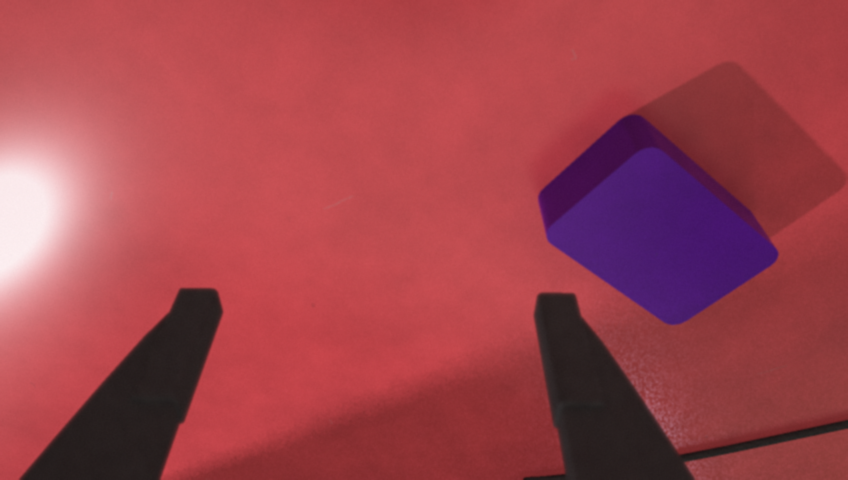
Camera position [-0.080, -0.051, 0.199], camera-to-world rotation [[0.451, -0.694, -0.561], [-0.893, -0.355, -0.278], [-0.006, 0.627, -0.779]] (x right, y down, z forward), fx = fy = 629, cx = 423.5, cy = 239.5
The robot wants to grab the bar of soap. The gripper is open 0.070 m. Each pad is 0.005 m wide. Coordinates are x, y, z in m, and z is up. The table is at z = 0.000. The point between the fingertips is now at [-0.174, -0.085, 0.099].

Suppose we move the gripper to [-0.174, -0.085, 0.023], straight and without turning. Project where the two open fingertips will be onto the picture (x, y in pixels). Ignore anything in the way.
[283, 131] and [503, 134]

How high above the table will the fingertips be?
0.023 m

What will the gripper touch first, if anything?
Nothing

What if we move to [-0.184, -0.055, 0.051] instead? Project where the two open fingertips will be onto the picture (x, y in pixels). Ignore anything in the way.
[148, 167] and [399, 171]
